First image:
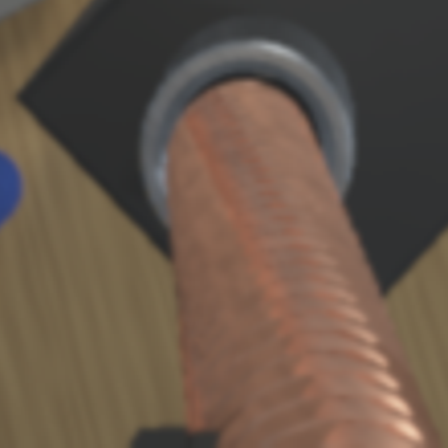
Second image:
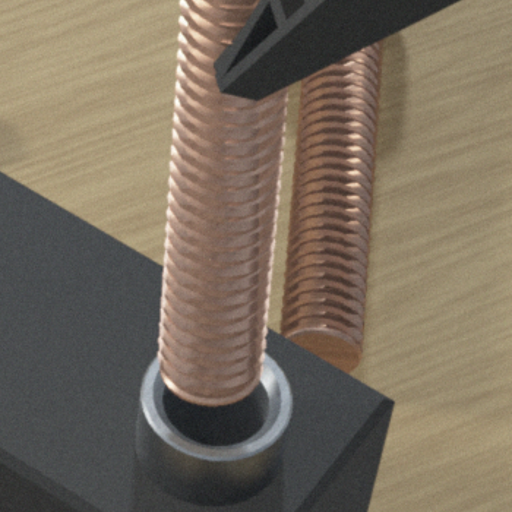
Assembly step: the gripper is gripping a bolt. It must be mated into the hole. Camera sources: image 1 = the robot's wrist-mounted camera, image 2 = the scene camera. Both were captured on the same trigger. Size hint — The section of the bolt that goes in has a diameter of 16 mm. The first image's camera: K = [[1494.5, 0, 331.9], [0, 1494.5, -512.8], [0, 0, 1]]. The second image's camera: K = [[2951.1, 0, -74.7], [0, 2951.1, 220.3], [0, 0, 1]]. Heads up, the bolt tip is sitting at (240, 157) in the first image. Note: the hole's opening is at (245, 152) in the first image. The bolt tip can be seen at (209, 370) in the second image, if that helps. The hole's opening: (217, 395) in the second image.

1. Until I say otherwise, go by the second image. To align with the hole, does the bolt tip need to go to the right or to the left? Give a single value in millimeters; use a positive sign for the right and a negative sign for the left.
1.7
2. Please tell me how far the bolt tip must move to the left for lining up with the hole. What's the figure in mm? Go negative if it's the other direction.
-1.7
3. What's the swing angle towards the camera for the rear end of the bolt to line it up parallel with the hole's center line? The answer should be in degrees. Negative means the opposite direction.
8
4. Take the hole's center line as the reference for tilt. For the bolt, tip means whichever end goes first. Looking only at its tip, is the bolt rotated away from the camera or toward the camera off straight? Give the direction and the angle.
Toward the camera, 8°
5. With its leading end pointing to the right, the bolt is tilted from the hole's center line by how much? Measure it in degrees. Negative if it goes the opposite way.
3
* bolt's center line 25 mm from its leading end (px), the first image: (261, 245)
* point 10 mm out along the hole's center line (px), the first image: (239, 183)
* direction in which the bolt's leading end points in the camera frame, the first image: [-0.13, 0.13, 0.98]
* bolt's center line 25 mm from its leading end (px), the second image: (219, 252)
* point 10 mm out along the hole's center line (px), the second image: (223, 358)
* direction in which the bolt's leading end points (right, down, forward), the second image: [0.01, 0.72, 0.70]
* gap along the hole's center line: 7.3 mm
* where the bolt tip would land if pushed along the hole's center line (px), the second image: (205, 397)
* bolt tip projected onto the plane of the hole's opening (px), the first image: (245, 135)
